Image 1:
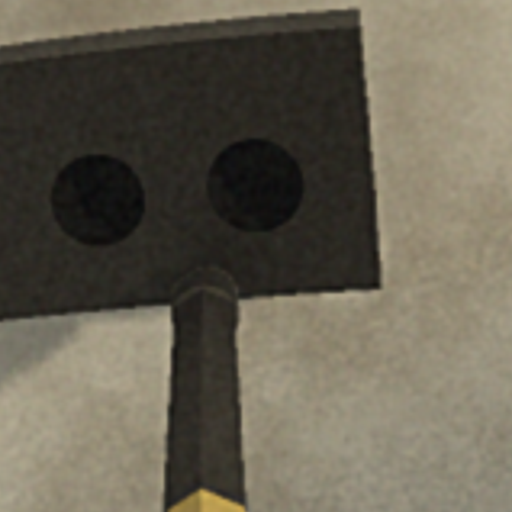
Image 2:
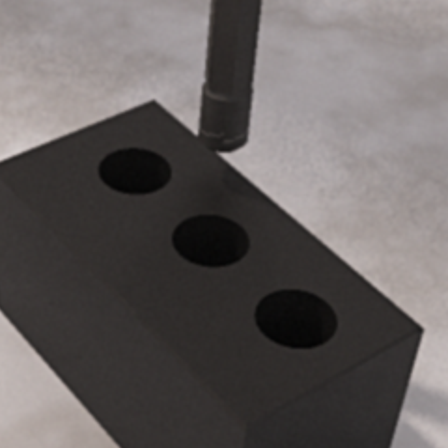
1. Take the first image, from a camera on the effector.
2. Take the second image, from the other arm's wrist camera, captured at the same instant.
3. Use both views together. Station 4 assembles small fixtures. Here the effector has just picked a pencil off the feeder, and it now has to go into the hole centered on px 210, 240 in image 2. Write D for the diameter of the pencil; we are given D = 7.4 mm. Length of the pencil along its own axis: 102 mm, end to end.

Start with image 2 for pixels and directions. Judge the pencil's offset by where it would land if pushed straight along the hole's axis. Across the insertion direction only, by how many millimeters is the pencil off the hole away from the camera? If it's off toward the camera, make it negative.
+16 mm
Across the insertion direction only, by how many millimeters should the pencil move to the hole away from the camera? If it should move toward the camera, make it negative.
-16 mm
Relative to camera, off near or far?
Far
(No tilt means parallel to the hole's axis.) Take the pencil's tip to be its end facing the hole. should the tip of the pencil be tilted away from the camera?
yes
